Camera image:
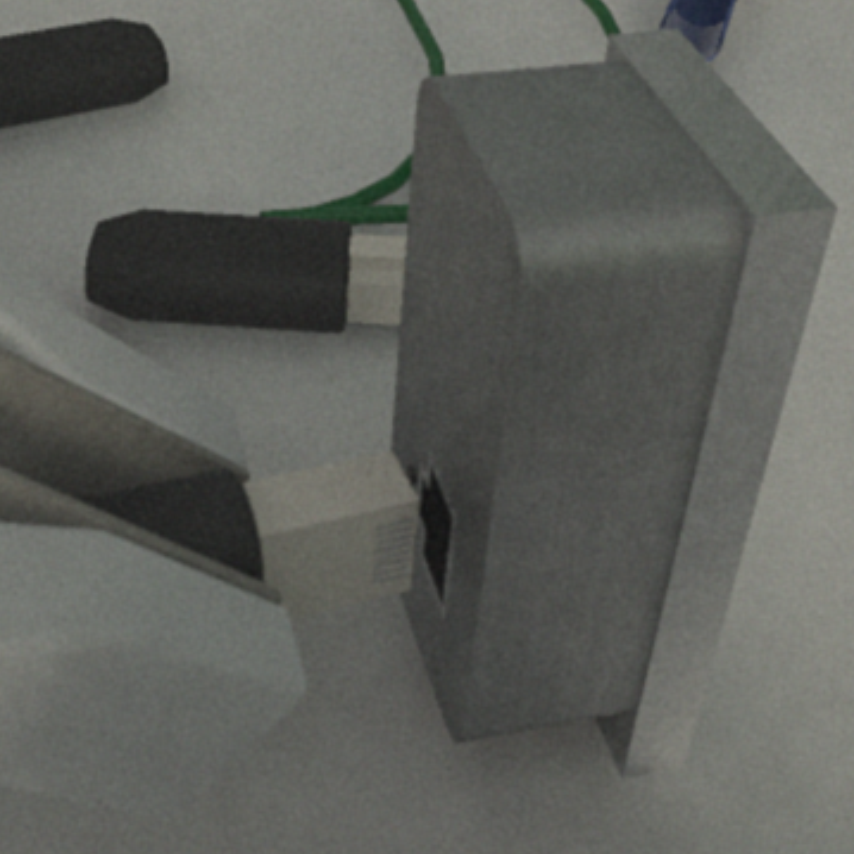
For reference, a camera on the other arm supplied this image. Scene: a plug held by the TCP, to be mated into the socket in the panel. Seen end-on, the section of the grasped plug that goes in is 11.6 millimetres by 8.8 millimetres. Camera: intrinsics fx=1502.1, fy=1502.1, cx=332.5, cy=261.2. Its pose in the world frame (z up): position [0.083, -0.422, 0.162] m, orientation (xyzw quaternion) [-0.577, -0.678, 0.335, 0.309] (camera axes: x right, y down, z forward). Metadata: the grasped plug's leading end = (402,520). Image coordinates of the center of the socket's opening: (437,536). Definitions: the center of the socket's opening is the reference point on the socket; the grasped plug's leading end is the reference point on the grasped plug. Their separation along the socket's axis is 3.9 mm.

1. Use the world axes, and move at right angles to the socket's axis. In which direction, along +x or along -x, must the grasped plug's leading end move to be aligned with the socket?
-x

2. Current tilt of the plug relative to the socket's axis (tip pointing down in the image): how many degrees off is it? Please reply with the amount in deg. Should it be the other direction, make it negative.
-4.6

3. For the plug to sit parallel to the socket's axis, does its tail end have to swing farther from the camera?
yes

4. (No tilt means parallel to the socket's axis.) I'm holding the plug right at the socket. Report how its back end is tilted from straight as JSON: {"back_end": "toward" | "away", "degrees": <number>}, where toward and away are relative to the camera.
{"back_end": "toward", "degrees": 4.3}

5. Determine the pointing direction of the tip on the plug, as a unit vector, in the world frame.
[-0.46, 0.89, 0.00]

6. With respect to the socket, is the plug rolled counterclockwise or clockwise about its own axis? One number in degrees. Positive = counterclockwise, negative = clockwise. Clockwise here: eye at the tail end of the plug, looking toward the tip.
0.0

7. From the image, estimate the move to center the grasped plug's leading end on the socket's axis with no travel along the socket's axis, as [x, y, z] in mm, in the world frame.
[-0.9, -0.3, -3.9]

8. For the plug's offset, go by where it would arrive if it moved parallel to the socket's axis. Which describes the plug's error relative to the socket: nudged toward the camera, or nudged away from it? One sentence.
It's nudged toward the camera.
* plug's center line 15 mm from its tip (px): (245,557)
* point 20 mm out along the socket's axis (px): (227,567)
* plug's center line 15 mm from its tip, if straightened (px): (241,543)
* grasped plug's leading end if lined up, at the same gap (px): (397,542)
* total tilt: 6.3°
